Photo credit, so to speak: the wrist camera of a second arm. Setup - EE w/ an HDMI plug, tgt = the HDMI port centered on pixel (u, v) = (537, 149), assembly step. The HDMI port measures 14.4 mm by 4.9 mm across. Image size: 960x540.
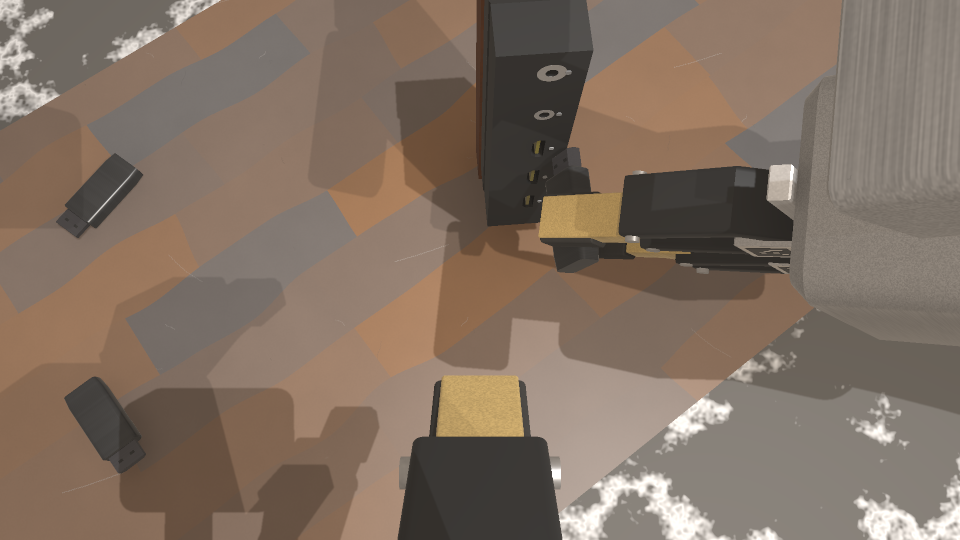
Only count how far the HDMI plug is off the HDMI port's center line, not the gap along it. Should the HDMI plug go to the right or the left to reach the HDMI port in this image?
The left

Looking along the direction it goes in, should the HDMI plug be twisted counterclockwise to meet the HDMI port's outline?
Yes.

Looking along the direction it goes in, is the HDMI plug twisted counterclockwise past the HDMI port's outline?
No.

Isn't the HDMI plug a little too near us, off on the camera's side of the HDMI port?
No
